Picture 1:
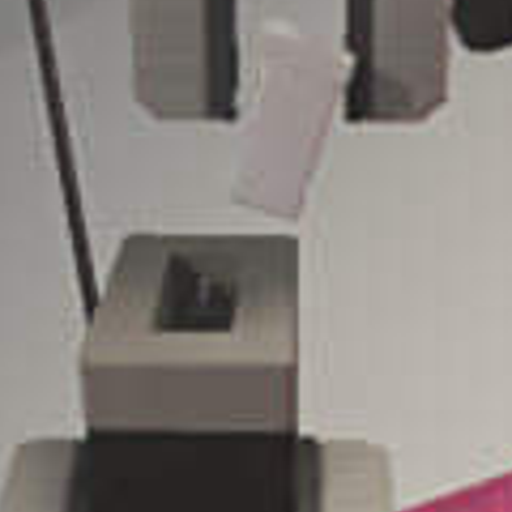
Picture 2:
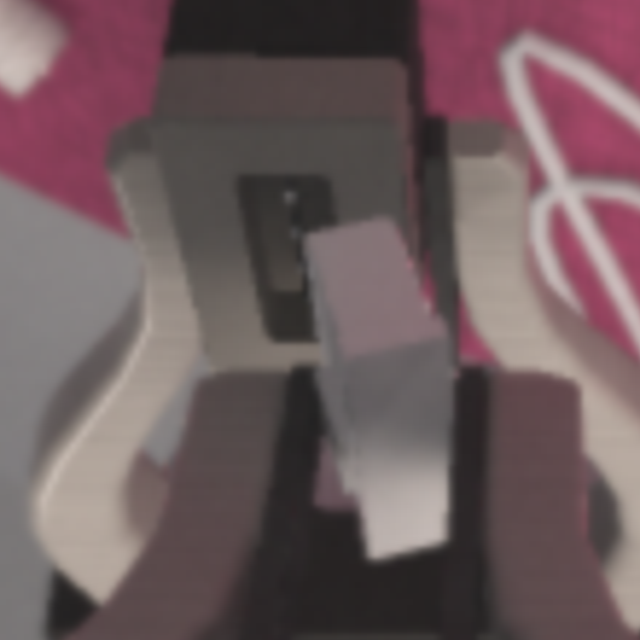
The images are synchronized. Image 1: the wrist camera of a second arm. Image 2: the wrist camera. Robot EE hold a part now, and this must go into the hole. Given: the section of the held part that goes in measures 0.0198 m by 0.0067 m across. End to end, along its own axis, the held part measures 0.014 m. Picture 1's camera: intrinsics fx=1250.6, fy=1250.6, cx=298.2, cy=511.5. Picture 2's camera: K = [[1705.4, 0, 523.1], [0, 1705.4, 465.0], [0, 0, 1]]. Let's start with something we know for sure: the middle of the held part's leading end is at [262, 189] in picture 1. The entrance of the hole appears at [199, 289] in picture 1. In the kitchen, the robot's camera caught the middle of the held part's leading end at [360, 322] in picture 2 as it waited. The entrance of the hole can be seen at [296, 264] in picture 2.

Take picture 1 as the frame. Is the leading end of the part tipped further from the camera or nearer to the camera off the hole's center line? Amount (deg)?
6° nearer
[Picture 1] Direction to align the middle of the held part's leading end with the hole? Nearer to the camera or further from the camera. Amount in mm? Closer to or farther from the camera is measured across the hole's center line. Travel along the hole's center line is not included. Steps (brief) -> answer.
Picture 1: leading end at [262, 189], hole at [199, 289]
Picture 2: leading end at [360, 322], hole at [296, 264]
Let g be the gap along the axis, d the offset away from picture 1's camera, and s the offset to the right in picture 1
s ≈ 6.1 mm
In picture 1 it looks 9.1 mm out along the axis: 0.93 g + 0.37 d - 0.01 s = 9.1
In picture 2 it looks 3.8 mm out along the axis: 0.76 g - 0.63 d - 0.16 s = 3.8
Solving: g = 8.7 mm, d = 2.9 mm
Answer: 2.9 mm nearer
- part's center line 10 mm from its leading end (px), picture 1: [295, 83]
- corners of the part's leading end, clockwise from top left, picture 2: [302, 232], [393, 212], [411, 401], [330, 421]
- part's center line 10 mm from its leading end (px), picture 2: [393, 413]
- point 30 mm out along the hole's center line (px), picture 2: [261, 587]
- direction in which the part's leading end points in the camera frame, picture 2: [-0.30, -0.71, 0.63]
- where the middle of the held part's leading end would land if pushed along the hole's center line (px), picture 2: [367, 236]
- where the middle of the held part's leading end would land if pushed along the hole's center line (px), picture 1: [262, 277]
